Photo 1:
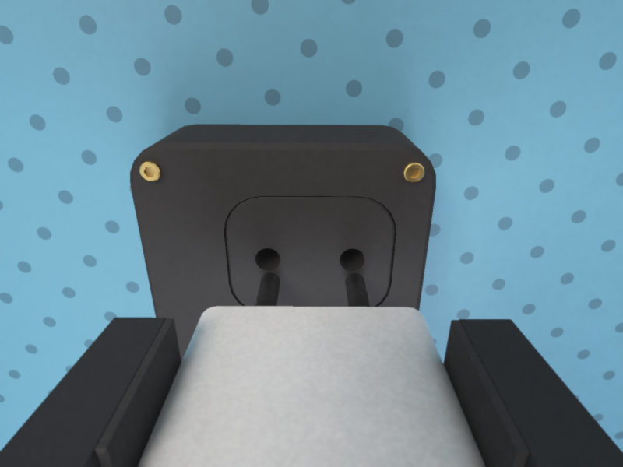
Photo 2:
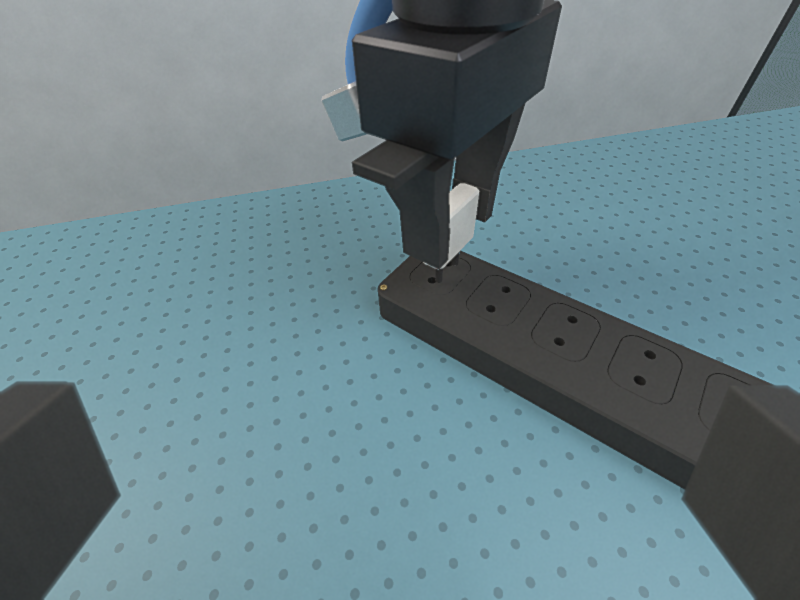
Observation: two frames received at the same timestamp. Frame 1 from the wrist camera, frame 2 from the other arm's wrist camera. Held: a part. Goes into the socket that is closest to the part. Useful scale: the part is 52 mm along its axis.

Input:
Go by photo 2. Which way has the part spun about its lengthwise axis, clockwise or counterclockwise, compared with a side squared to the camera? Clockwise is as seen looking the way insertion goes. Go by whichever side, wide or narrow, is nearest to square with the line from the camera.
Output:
clockwise
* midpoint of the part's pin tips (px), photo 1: [312, 280]
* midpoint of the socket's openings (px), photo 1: [310, 259]
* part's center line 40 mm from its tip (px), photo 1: [311, 432]
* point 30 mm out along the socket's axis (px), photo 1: [308, 350]
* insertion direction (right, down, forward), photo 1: [0.01, -0.42, 0.91]
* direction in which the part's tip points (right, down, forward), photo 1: [0.01, -0.42, 0.91]
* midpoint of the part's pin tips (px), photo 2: [446, 272]
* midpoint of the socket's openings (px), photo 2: [440, 271]
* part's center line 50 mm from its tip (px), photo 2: [451, 204]
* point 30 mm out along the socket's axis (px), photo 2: [442, 234]
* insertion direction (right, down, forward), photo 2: [0.03, 0.68, 0.73]
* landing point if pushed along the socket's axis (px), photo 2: [446, 273]
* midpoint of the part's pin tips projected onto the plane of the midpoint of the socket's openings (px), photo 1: [312, 276]
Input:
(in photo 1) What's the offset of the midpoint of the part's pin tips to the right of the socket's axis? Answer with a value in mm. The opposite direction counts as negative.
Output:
+0.6
